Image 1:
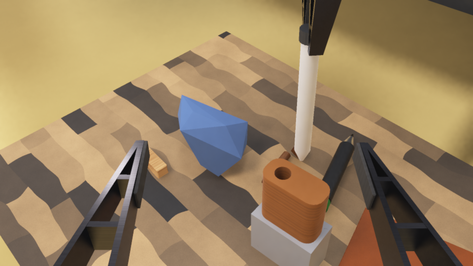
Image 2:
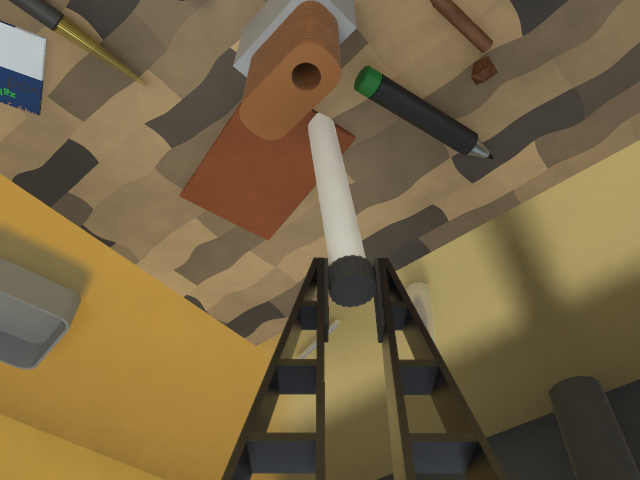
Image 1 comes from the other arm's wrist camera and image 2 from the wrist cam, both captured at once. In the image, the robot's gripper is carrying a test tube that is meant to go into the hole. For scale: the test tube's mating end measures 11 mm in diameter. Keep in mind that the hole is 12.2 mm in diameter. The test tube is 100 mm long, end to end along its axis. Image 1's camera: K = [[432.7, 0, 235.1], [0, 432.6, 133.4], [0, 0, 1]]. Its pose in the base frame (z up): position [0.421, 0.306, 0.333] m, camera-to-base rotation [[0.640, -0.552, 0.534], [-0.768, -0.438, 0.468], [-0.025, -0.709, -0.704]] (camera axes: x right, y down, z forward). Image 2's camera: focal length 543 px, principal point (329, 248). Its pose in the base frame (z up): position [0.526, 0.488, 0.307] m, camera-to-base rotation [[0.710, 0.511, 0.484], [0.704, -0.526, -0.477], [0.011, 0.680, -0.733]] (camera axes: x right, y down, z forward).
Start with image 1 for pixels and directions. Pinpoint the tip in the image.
(301, 159)

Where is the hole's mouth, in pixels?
(282, 173)

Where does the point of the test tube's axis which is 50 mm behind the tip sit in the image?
(306, 101)

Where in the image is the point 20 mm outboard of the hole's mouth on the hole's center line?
(284, 154)

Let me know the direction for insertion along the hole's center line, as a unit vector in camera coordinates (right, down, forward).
[0.02, 0.71, 0.70]

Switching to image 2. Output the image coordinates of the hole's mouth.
(306, 76)

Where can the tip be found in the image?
(319, 115)

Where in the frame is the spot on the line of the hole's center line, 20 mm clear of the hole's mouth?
(305, 100)

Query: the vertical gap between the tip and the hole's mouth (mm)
7.0 mm

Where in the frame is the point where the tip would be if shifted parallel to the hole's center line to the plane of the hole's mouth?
(319, 107)

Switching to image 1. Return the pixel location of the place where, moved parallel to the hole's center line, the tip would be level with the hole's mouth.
(300, 166)

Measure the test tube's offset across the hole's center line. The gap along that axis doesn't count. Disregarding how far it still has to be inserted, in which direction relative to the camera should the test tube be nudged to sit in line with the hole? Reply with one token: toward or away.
toward

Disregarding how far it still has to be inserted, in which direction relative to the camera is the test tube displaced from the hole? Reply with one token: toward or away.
away

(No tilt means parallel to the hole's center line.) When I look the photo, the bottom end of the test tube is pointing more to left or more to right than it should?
right

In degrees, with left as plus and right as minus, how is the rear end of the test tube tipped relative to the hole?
+2°

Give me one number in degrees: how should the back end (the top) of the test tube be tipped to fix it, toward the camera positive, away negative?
+6°

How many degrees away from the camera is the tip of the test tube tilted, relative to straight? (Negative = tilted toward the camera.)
-6°

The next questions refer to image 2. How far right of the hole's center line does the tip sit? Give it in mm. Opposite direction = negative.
5.7
